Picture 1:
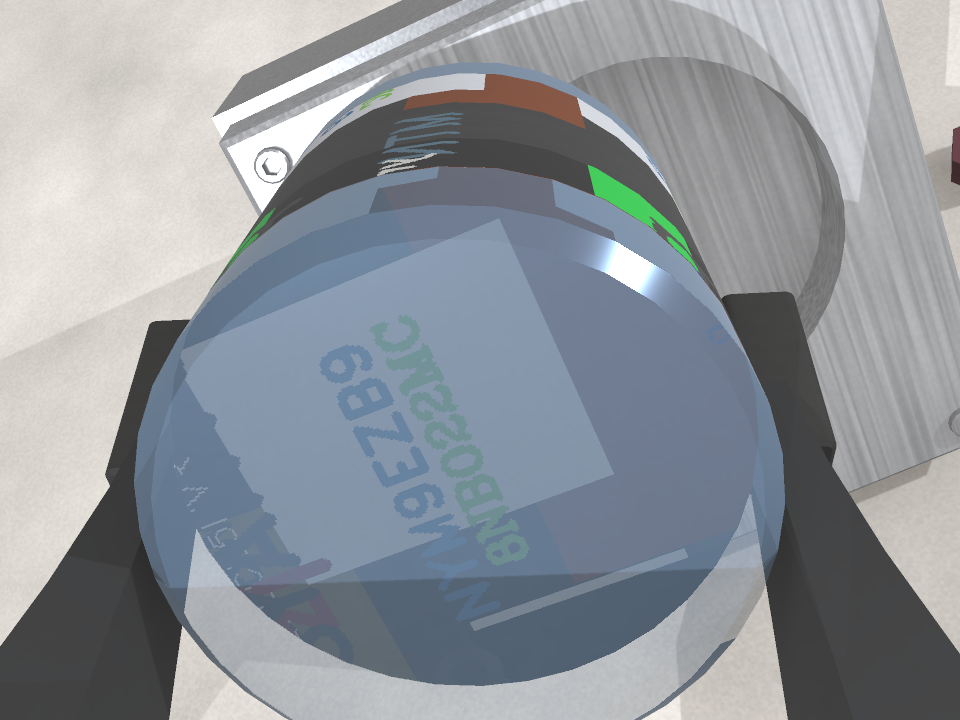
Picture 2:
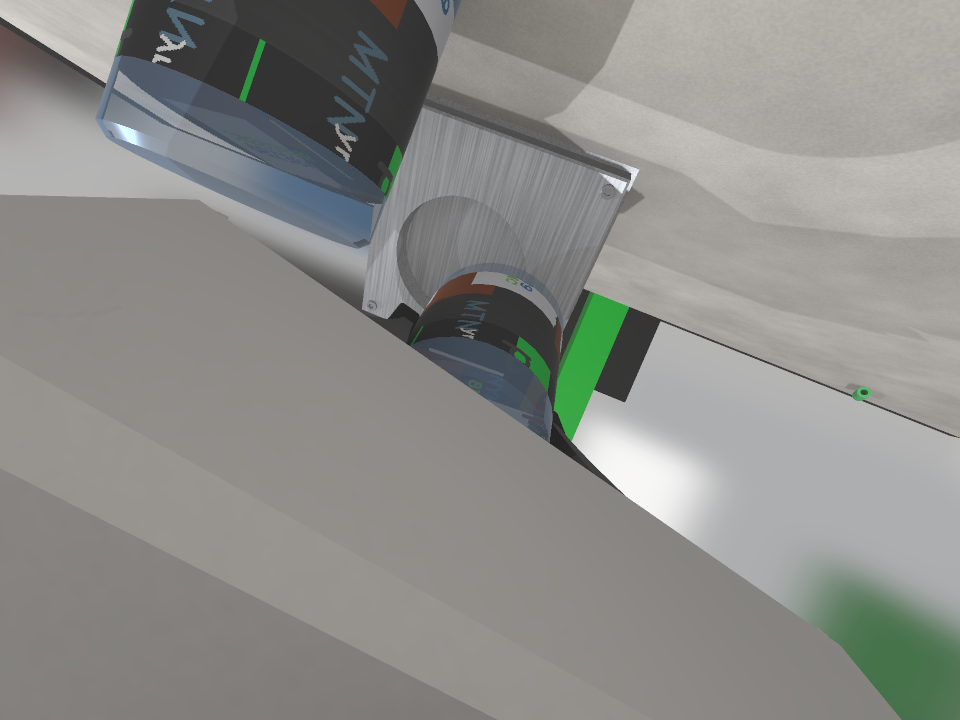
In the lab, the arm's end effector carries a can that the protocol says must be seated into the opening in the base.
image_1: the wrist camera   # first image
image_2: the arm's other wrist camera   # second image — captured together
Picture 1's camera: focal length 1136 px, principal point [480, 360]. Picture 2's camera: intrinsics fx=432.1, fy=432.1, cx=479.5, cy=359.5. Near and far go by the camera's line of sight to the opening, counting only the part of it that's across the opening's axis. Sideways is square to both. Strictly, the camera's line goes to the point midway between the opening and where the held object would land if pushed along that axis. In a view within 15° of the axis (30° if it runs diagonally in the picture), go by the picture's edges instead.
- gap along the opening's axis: 9.7 mm
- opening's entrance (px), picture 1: [654, 254]
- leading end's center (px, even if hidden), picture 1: [477, 265]
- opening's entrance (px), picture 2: [458, 266]
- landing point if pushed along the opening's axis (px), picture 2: [501, 312]
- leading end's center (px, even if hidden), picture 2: [495, 323]
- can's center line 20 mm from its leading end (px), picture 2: [485, 351]

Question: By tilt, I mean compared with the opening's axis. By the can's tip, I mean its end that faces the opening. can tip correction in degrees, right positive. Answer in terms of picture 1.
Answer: -5

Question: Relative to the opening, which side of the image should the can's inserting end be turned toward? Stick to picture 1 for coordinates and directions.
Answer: Left
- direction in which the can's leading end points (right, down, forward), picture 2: [0.22, -0.58, 0.78]
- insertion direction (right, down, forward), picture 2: [0.29, -0.53, 0.79]
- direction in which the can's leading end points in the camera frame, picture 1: [0.02, -0.41, 0.91]
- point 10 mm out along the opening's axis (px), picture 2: [450, 275]
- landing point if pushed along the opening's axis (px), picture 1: [472, 243]
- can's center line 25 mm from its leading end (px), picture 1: [471, 337]
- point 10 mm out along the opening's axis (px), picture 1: [669, 277]

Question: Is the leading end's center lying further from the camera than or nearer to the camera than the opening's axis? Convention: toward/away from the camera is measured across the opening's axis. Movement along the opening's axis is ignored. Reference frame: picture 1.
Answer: nearer

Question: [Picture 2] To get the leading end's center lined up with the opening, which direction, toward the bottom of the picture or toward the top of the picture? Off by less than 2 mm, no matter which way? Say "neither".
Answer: up

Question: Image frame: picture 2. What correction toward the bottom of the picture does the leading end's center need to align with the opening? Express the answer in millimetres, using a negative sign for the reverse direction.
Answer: -18.7

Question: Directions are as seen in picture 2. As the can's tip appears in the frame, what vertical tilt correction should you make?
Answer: Tip tilted down

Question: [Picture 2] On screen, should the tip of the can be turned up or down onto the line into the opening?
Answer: down
